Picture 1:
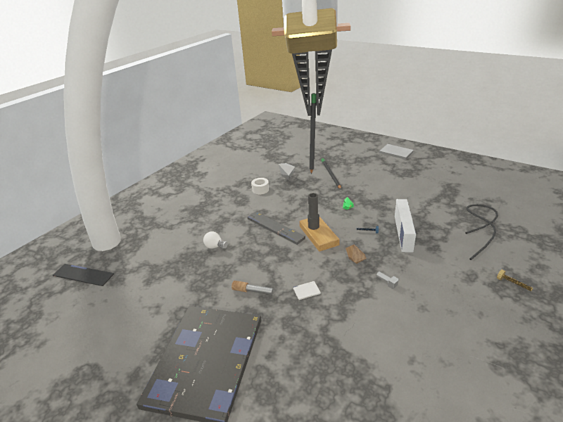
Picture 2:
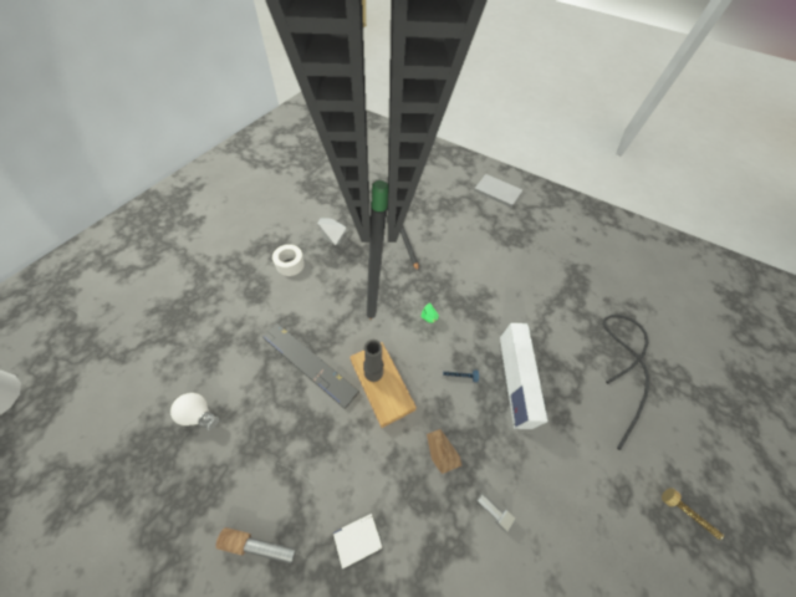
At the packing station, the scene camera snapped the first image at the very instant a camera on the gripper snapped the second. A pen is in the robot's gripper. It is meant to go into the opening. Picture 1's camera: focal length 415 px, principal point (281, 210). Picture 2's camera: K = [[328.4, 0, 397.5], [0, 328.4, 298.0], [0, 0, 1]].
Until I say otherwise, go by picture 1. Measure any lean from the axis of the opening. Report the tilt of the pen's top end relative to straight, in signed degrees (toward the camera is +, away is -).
+2°
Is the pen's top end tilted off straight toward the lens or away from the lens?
Toward the lens, 2 degrees.
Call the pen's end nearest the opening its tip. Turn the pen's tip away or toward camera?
toward
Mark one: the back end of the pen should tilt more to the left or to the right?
left
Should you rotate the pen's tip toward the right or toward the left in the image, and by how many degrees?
Toward the right, 3°
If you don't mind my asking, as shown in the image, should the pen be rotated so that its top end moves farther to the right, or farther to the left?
Its top end should move 3° farther to the left.
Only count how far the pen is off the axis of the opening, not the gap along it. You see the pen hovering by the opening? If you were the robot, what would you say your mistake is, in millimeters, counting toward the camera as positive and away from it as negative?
-7.3 mm
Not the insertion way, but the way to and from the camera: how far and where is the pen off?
7.3 mm too far from the camera
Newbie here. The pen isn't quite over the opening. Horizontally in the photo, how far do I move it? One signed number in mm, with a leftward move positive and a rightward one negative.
-1.7 mm
